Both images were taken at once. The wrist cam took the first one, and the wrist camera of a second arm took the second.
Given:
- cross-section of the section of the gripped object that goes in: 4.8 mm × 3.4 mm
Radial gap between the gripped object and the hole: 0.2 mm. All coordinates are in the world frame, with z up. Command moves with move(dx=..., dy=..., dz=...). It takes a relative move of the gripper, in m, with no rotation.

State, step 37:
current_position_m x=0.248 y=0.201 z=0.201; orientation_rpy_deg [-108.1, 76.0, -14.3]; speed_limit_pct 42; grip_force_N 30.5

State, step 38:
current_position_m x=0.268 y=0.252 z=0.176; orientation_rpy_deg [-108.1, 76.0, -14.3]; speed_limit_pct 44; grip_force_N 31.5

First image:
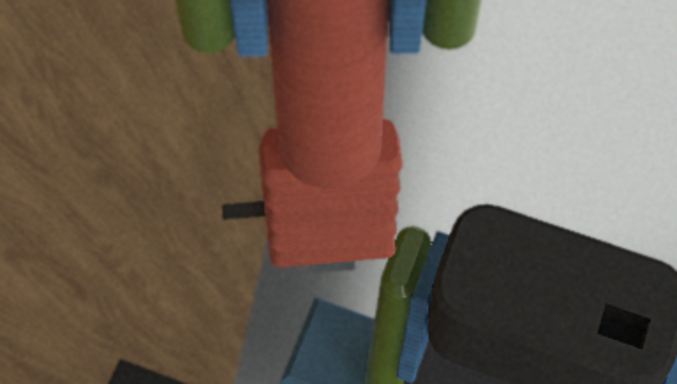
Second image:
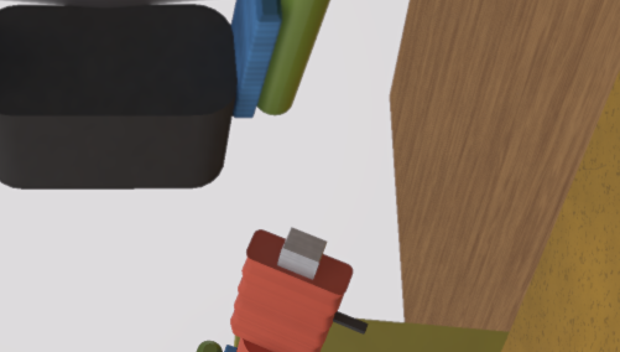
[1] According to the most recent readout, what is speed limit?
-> 44%

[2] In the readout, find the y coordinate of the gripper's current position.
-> 0.252 m

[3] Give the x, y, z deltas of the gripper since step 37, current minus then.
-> x=0.020 y=0.051 z=-0.025
